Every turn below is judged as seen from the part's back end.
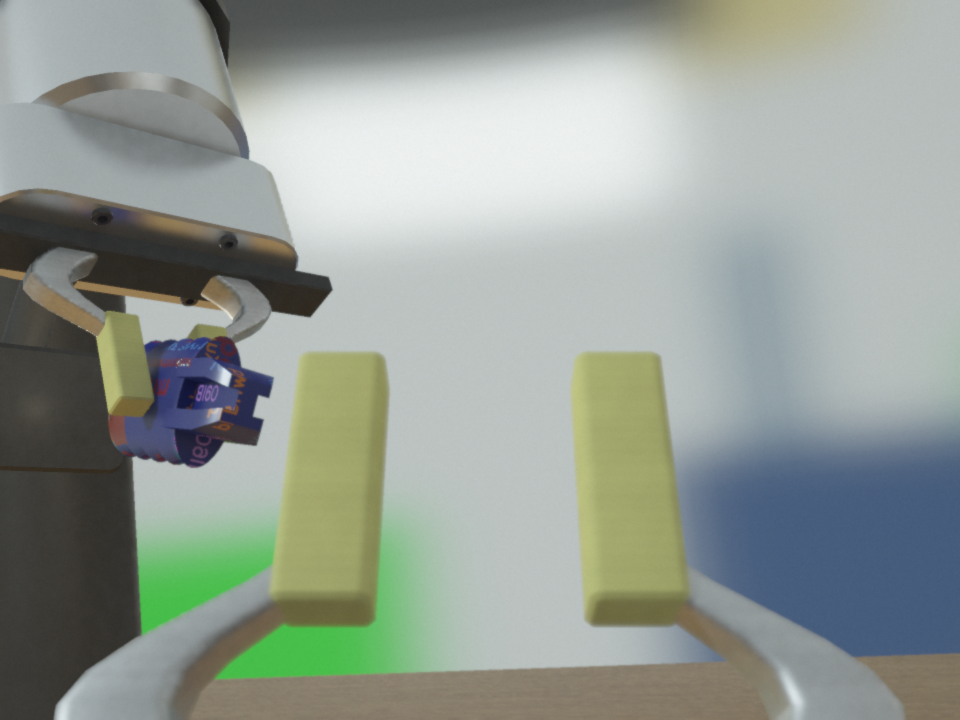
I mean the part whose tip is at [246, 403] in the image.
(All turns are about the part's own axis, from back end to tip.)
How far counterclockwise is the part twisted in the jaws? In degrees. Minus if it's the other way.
10.0

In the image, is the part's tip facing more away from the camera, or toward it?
Toward

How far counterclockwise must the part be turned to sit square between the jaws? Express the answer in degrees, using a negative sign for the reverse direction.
-10.0
